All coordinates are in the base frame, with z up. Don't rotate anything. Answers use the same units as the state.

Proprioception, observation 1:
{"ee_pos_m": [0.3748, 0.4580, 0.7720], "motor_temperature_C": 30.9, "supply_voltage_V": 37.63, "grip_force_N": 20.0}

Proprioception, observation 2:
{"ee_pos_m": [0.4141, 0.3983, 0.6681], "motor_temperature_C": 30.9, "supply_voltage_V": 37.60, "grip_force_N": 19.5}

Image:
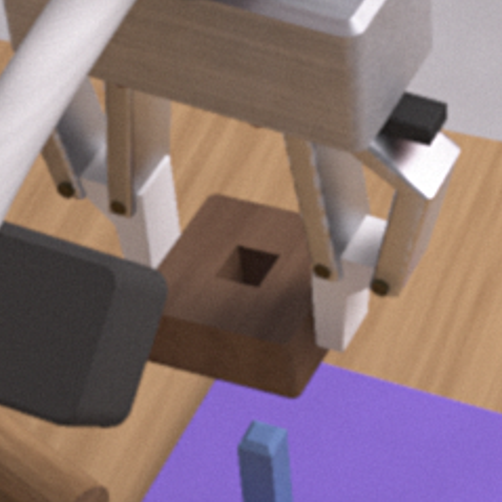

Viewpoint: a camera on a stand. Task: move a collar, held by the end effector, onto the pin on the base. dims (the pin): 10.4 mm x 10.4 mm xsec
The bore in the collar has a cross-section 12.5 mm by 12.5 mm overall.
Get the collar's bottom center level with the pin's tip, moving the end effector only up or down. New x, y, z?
[0.4141, 0.3983, 0.6211]
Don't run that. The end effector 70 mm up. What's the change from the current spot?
[0.0000, 0.0000, 0.0700]
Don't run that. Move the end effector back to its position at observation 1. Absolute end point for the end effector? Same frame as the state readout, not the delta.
[0.3748, 0.4580, 0.7720]
